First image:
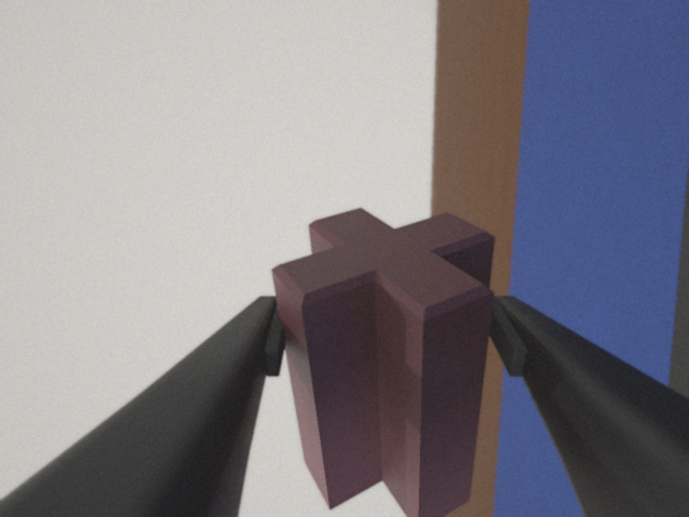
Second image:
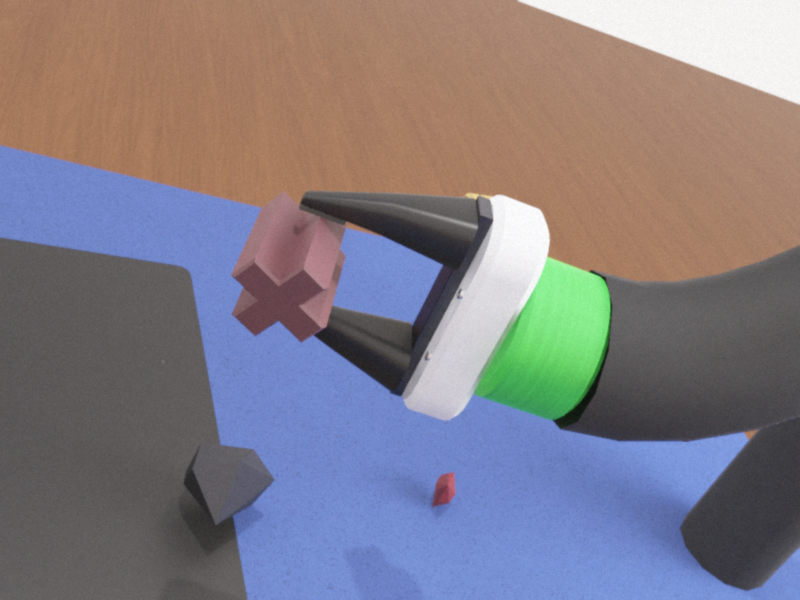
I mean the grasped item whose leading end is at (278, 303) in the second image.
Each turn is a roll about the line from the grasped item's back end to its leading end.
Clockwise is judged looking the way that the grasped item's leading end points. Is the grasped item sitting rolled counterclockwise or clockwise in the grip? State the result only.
counterclockwise
